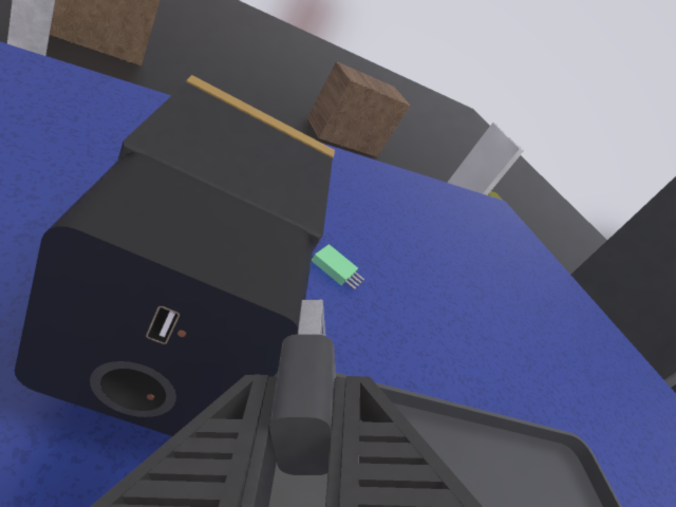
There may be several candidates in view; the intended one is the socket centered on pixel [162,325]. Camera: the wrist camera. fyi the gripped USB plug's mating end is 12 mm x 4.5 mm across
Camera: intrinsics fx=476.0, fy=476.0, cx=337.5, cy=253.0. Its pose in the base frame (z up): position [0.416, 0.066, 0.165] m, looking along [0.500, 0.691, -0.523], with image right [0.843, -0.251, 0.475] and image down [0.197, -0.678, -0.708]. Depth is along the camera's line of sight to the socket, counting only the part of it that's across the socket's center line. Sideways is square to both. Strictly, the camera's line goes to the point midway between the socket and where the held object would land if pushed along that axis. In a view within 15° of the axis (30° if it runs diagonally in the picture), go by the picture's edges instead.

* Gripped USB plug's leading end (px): [314, 319]
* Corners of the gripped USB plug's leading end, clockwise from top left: [301, 299], [323, 298], [326, 338], [306, 338]
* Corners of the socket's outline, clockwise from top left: [160, 306], [178, 313], [164, 343], [147, 336]
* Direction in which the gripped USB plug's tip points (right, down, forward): [0.02, -0.60, 0.80]
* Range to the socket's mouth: 13.4 cm
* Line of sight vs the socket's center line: 48°
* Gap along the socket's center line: 0.0132 m
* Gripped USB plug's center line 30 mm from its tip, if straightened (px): [299, 444]
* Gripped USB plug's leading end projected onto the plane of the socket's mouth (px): [318, 281]
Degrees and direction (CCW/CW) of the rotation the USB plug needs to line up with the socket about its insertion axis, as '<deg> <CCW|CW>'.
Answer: 30 CW
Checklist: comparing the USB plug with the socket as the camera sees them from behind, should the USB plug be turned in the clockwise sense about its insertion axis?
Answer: Yes
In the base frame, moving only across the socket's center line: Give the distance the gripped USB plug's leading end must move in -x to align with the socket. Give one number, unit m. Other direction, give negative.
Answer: 0.0271
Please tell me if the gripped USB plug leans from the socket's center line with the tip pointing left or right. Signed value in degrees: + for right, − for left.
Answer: -2
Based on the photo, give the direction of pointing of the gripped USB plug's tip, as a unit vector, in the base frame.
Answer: [0.30, 0.95, 0.02]
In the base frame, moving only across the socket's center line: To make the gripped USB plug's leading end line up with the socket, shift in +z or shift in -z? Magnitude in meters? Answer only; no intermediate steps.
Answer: -z, 0.0339 m
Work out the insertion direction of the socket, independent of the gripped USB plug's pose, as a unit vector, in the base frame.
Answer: [0.33, 0.94, 0.00]
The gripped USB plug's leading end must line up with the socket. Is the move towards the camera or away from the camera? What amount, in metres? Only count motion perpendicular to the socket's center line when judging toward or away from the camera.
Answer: Away, 0.0294 m
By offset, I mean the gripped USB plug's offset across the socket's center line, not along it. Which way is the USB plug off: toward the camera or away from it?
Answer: Toward the camera, 29.4 mm.
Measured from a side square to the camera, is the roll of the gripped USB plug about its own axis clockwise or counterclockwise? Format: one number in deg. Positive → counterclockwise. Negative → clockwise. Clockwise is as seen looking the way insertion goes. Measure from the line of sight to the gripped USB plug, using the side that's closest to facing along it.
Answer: 7
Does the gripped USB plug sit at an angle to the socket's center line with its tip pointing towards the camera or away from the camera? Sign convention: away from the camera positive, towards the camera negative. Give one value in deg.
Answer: -1
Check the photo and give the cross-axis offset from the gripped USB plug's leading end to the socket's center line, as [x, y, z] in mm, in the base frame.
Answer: [-27.1, 9.5, -33.9]
